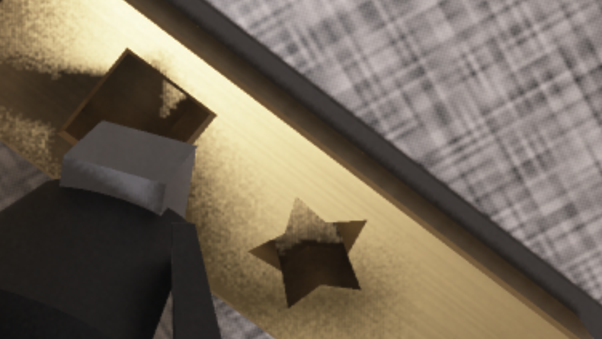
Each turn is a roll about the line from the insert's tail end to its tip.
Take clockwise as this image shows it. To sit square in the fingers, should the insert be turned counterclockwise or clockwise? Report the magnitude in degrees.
Counterclockwise, 10 degrees

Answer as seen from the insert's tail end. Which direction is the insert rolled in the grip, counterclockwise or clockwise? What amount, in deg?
Clockwise, 10 degrees

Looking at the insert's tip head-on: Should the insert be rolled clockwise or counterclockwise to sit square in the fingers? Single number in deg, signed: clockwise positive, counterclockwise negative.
10

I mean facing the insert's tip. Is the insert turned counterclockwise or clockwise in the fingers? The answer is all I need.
Counterclockwise
